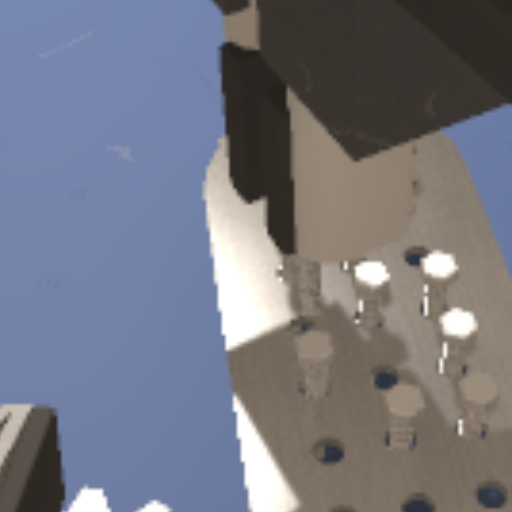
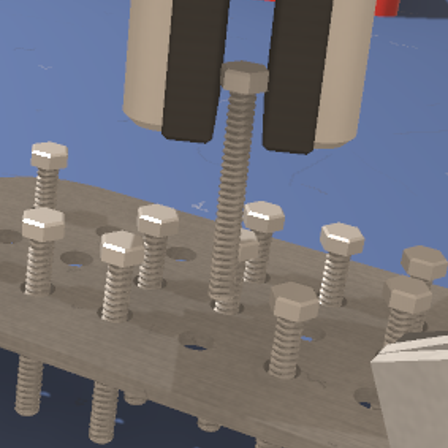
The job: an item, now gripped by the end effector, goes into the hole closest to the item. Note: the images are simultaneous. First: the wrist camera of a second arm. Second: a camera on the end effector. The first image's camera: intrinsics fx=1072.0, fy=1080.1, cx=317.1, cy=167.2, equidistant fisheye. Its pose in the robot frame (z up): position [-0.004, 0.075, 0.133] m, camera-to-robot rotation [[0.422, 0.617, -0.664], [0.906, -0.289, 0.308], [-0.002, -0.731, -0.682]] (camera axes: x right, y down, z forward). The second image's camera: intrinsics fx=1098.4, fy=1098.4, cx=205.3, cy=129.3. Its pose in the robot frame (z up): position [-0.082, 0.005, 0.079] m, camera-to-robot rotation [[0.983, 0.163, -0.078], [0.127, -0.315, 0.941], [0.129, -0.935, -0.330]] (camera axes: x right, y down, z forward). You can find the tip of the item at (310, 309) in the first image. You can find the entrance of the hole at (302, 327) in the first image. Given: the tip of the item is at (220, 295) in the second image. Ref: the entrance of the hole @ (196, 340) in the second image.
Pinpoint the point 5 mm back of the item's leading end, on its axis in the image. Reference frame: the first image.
(309, 283)

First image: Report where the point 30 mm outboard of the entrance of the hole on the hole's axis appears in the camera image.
(299, 167)

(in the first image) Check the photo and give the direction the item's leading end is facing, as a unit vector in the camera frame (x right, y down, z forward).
[0.01, 0.75, 0.66]

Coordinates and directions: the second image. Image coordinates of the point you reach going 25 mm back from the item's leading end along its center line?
(245, 75)

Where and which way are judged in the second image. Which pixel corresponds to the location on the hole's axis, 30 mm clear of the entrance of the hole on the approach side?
(233, 82)

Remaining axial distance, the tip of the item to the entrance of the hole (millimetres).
5.8 mm

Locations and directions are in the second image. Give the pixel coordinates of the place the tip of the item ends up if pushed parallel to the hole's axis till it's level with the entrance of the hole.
(213, 341)

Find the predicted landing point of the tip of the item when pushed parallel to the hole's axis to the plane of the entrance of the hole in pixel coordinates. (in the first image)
(310, 336)

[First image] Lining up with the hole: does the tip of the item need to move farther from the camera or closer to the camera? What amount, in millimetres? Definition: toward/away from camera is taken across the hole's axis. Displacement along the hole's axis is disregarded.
farther, 1.6 mm

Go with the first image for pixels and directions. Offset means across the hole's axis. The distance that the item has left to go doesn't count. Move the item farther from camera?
Yes

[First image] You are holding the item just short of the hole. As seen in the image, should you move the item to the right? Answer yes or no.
No

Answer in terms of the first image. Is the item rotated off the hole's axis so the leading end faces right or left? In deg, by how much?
right, 0.7°

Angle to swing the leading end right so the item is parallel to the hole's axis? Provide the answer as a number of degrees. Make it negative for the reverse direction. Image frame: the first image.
-0.7

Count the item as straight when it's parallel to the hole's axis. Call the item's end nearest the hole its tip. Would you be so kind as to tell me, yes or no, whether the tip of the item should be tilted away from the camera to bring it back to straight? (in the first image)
Yes
